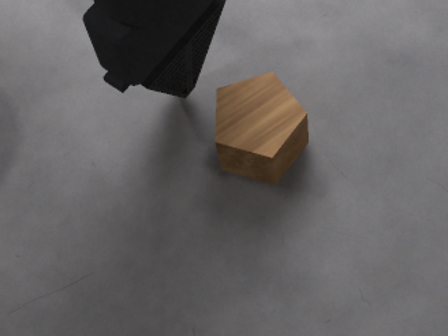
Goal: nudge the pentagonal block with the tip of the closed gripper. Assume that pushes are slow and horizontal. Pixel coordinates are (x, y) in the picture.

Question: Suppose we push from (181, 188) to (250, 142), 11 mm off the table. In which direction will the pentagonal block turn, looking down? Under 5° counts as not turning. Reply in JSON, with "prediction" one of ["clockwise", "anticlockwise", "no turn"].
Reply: {"prediction": "no turn"}
